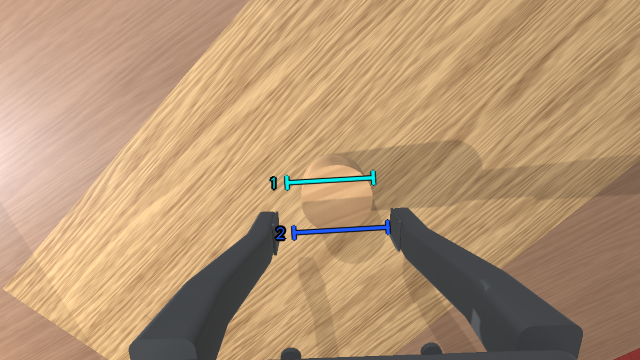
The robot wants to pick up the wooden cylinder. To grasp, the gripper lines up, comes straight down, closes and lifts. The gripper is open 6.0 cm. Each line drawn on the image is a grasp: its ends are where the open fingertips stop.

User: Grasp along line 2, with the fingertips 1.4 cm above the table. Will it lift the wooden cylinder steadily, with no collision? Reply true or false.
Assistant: false

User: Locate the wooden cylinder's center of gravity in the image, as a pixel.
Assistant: [335, 191]
